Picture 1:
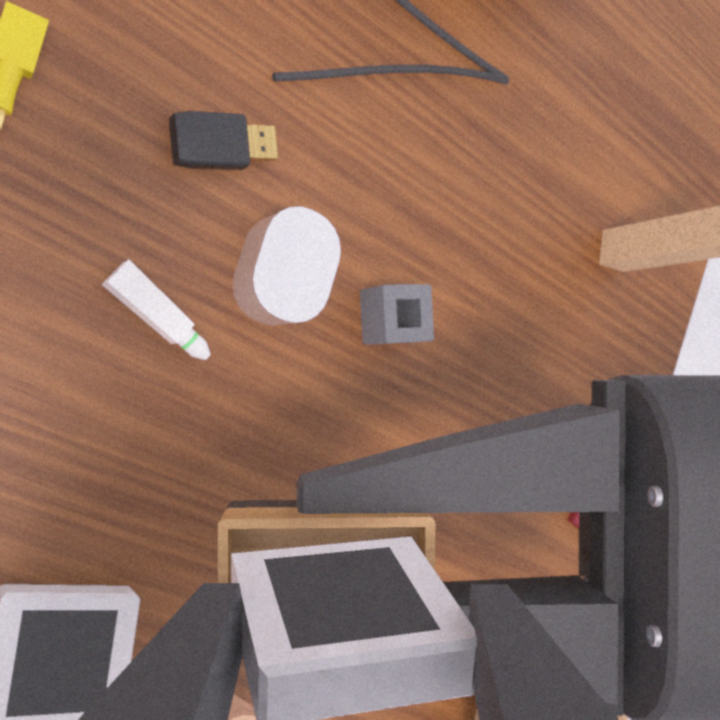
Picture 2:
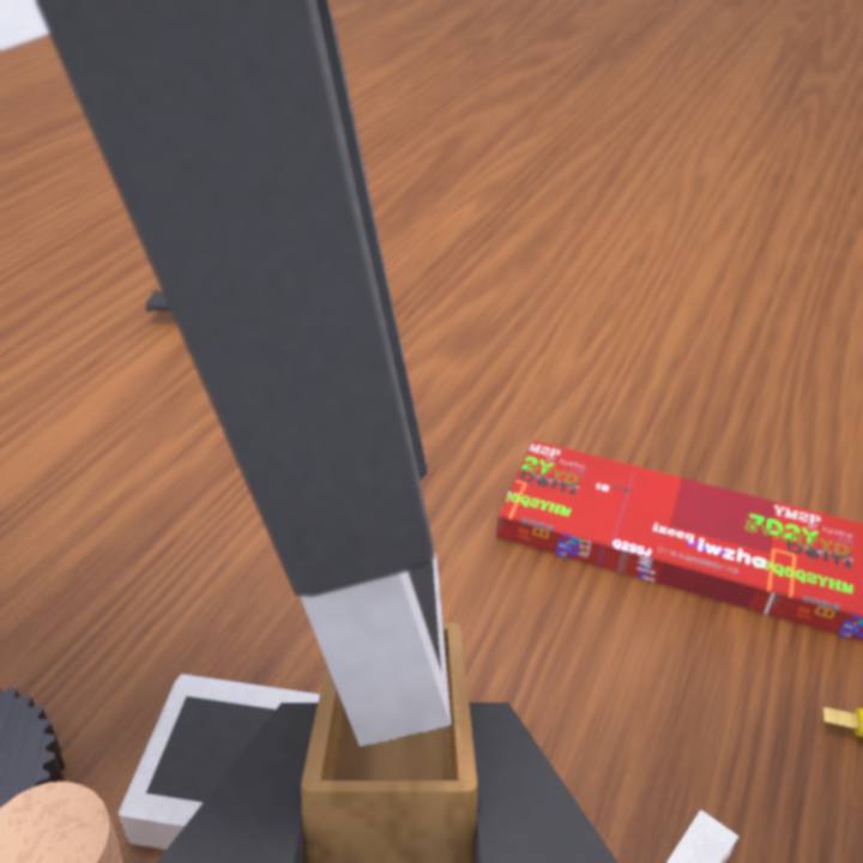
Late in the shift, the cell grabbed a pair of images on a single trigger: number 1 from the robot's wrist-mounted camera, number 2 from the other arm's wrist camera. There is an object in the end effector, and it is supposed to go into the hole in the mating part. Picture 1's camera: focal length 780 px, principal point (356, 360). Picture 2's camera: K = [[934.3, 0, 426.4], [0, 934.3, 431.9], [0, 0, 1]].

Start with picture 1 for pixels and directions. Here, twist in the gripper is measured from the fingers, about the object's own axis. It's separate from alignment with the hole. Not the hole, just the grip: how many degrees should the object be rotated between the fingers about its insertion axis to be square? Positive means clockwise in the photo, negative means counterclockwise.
-3°
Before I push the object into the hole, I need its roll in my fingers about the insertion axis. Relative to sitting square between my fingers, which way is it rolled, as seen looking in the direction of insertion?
Clockwise
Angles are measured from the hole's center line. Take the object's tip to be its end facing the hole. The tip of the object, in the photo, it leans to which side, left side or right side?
left
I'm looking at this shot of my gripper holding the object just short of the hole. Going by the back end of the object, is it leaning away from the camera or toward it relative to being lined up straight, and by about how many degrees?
Away from the camera, 17°
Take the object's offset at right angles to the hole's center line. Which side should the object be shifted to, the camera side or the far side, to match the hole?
The far side, 2 mm.
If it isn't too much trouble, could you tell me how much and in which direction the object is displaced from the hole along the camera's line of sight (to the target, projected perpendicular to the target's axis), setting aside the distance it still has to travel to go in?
2 mm toward the camera
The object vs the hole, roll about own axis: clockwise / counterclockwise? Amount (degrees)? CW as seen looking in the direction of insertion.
0 degrees
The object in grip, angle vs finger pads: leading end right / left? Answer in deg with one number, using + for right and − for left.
-17
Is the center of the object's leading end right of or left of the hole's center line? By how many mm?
Left, 1 mm
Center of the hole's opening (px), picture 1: (327, 566)
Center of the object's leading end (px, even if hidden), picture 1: (321, 567)
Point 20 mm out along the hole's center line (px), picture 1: (330, 591)
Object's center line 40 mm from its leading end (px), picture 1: (371, 680)
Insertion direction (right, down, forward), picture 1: [-0.06, -0.01, 1.00]
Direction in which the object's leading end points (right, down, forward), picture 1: [-0.27, -0.28, 0.92]
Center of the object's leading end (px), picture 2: (405, 647)
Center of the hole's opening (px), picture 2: (394, 692)
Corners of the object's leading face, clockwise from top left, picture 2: (375, 584), (431, 570), (443, 727), (372, 744)
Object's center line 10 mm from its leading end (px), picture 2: (387, 596)
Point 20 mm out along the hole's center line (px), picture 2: (393, 574)
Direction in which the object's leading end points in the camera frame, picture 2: [0.26, 0.87, 0.42]
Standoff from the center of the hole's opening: 7 mm
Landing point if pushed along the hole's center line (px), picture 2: (405, 688)
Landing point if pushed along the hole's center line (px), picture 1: (321, 559)
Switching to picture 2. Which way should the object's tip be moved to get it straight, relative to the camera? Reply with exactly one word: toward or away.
toward
